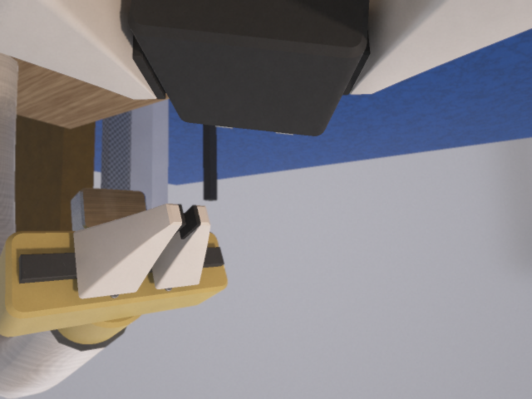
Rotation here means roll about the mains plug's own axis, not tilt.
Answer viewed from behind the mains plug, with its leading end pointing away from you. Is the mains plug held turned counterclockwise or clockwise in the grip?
clockwise
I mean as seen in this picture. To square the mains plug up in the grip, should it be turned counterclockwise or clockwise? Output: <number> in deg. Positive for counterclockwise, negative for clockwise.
8
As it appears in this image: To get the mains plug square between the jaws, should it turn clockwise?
no
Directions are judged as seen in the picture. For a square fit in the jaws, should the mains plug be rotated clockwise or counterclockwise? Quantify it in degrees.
counterclockwise, 8 deg
